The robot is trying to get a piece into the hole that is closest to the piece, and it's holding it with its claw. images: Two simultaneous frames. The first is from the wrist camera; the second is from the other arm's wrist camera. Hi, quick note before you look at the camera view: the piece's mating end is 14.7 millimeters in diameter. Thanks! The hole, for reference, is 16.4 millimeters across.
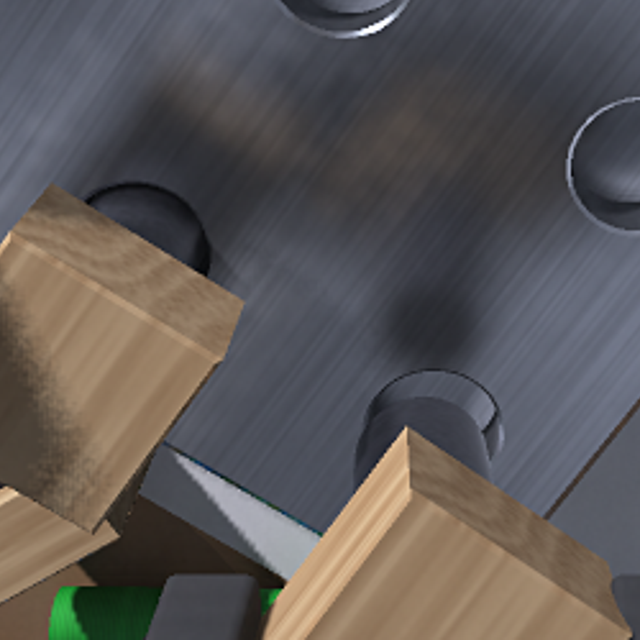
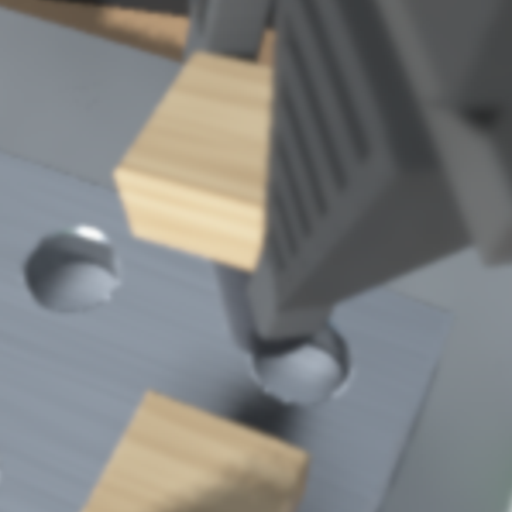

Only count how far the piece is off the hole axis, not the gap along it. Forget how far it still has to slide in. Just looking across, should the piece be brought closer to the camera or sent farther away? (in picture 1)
farther away

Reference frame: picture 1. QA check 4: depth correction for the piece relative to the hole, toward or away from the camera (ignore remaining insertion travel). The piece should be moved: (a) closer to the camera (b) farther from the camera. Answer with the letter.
b

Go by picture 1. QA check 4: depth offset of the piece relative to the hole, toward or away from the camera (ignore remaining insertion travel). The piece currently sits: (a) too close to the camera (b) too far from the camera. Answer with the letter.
a

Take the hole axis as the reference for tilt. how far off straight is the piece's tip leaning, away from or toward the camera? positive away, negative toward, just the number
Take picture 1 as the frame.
+9°

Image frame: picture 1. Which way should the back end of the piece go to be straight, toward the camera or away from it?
Away from the camera, by 9°.

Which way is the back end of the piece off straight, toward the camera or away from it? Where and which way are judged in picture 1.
Toward the camera, by 9°.

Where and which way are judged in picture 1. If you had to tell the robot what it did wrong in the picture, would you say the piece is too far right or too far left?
I'd say it's too far left.

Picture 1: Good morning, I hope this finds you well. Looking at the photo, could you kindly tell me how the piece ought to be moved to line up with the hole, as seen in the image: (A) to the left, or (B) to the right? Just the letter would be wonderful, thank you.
B

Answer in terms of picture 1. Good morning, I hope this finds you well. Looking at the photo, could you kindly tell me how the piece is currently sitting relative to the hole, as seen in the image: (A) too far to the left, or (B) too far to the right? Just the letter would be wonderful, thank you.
A

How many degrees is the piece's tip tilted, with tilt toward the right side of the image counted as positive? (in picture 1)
-4°
